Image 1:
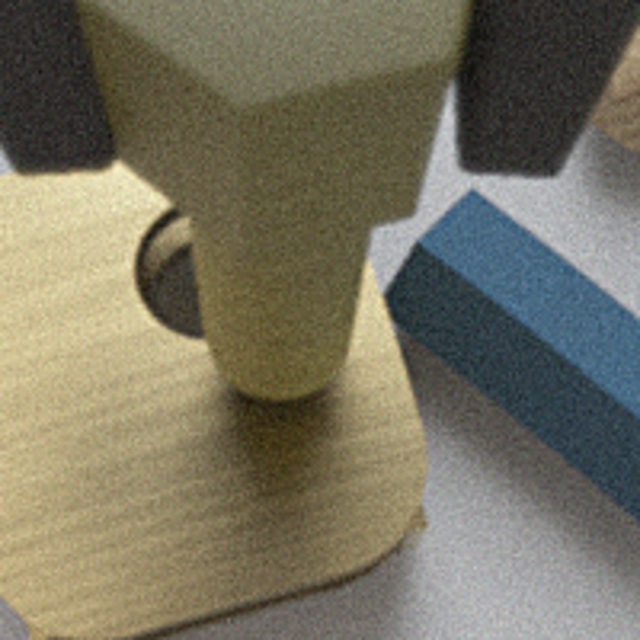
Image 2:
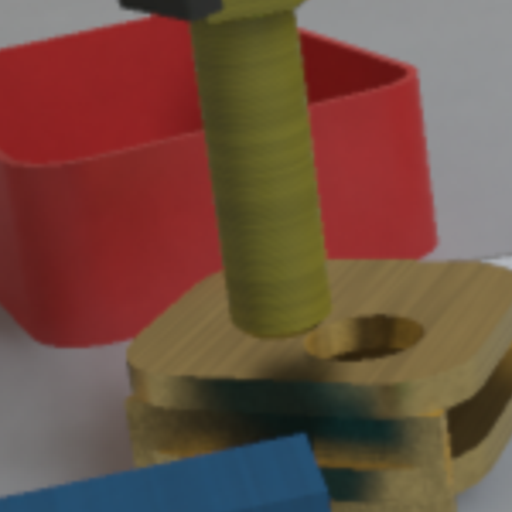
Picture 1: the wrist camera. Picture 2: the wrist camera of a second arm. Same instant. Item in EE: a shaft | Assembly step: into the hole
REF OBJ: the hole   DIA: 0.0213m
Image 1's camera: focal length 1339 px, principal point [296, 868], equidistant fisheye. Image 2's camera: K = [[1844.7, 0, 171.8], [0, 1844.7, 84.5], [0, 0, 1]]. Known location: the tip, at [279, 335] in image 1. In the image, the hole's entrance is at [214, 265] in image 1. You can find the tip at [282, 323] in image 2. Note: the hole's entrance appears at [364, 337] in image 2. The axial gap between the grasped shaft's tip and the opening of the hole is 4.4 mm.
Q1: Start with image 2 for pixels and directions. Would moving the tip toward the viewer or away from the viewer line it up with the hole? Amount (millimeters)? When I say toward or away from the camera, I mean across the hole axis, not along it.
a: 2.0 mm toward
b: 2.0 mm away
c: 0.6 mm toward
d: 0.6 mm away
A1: c

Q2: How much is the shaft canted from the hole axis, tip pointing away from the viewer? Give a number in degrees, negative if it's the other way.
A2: 2

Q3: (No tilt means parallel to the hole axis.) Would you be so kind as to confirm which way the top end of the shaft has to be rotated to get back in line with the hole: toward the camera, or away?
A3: Away
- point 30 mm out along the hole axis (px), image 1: [196, 174]
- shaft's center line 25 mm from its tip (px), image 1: [280, 261]
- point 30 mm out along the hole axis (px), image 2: [342, 175]
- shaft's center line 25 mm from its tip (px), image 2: [264, 190]
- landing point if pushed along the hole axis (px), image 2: [285, 346]
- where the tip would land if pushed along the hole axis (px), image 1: [279, 345]

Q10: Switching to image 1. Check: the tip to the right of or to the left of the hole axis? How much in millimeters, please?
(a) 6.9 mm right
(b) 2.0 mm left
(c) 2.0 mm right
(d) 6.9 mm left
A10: a

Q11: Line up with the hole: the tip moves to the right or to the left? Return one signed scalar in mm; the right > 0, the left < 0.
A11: -6.9
